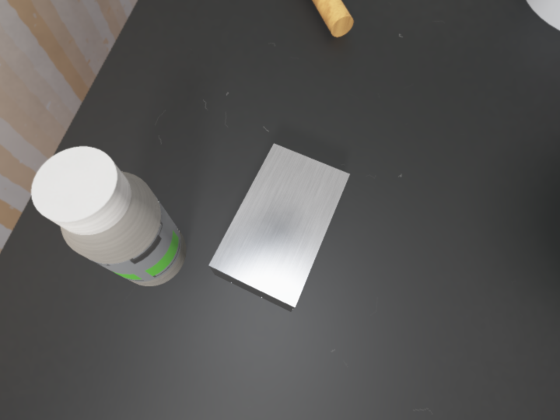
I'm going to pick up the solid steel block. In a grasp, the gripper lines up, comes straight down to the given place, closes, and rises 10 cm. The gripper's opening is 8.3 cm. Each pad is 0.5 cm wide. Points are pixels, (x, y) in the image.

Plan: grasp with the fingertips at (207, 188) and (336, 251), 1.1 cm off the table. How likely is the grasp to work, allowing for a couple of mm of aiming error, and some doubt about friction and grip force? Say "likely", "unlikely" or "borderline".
likely
